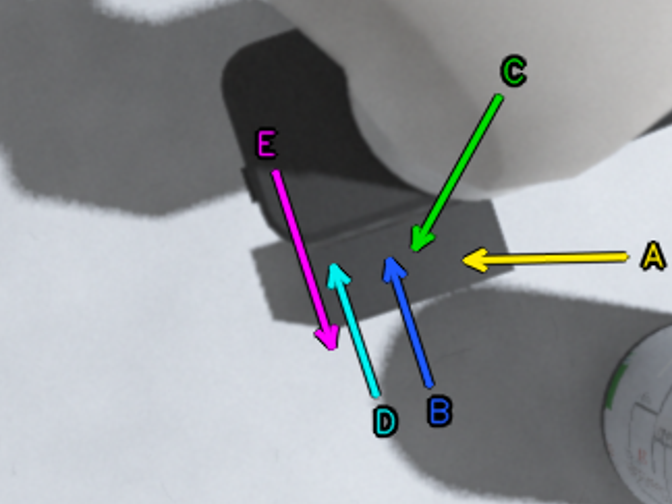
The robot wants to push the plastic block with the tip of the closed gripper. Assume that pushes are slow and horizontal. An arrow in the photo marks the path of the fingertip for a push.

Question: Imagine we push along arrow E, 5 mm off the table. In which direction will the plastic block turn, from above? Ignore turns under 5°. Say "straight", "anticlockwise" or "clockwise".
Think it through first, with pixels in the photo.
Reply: The push goes from (275, 172) to (331, 346).
In the photo, it goes mostly down.
The center of mass is at (403, 264).
The push's line passes left of the center of mass.
Pushing down, left of the center of mass, turns it counterclockwise.
Answer: anticlockwise
